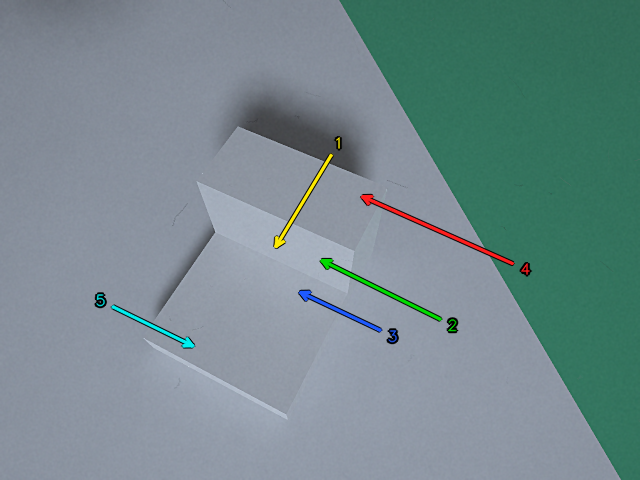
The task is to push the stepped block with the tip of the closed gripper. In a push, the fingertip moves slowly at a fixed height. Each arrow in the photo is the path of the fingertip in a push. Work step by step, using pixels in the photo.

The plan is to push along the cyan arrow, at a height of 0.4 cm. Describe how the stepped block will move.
Center of mass: (279, 253)
Path: (113, 306) to (192, 345)
Looking along the push, its line passes 4.2 cm right of the center of mass.
Pushing on the right turns it counterclockwise.
Answer: It slides, and turns counterclockwise by about 25° (seen from above).
